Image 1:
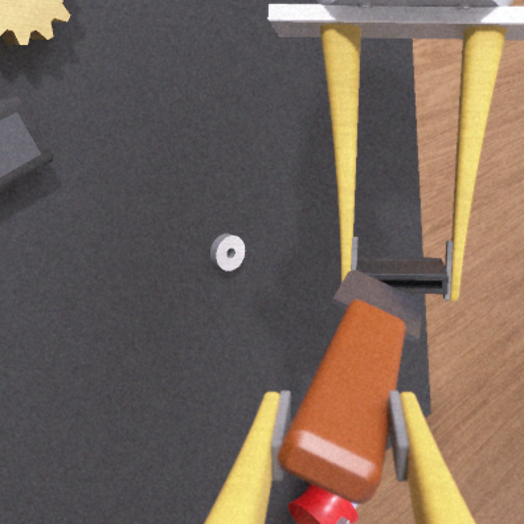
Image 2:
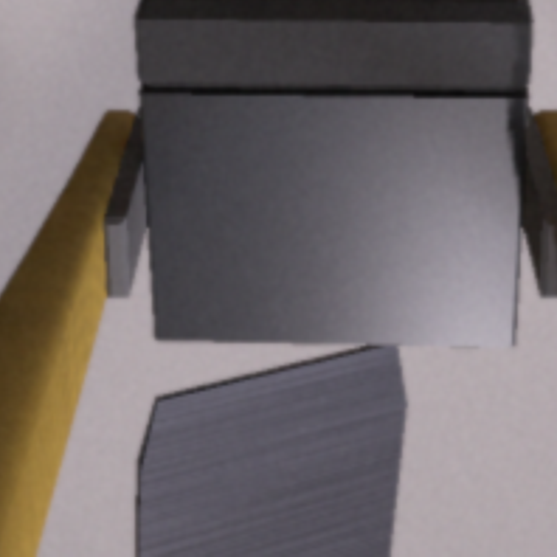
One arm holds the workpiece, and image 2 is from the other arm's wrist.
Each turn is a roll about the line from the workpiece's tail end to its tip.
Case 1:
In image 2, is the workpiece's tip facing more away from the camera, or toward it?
Toward
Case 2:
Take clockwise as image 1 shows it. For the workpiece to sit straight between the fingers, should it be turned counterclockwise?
Yes
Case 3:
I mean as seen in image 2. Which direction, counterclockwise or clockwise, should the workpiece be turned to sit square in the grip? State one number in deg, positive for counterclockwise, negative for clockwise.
-24
